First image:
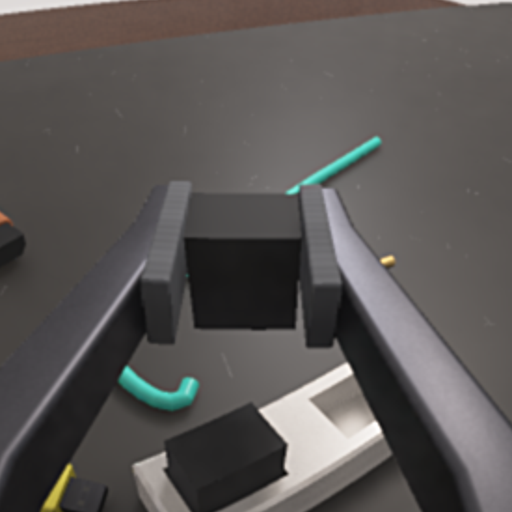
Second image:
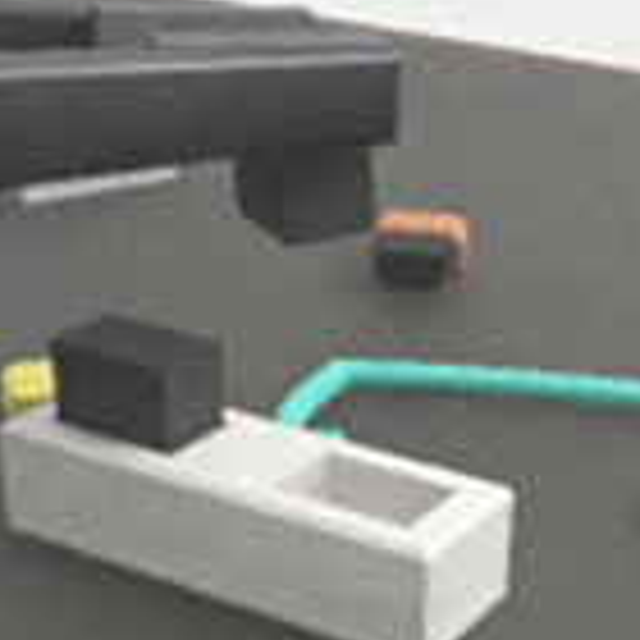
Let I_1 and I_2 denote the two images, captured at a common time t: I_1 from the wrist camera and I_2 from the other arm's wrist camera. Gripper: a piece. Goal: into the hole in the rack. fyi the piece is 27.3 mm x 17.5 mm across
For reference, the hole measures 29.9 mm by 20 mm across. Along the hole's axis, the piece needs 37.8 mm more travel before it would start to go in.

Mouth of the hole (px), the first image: (363, 397)
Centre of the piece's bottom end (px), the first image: (245, 306)
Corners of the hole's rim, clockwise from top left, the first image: (307, 398), (375, 359), (416, 393), (348, 439)
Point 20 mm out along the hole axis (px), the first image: (373, 357)
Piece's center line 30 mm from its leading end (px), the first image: (243, 226)
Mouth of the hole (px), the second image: (366, 488)
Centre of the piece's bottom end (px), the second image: (306, 222)
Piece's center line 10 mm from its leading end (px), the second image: (300, 170)
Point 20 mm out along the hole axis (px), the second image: (368, 385)
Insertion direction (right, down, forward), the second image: [-0.06, 0.87, 0.49]
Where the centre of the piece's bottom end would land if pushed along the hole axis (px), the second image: (306, 405)
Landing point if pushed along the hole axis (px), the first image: (242, 387)
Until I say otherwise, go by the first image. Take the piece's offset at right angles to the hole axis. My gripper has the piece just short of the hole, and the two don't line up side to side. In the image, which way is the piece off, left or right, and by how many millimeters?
Left, 39 mm
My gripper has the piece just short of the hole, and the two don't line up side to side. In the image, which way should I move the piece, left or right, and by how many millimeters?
Right, 39 mm
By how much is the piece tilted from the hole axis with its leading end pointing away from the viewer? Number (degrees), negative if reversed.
5.5
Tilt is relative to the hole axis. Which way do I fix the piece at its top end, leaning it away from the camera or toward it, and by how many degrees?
Away from the camera, 5.5°
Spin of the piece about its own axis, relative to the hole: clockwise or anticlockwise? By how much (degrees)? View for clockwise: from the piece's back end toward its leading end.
Clockwise, 34.1 degrees
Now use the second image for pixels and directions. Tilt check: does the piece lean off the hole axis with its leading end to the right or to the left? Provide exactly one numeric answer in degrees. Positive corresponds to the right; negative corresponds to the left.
5.7
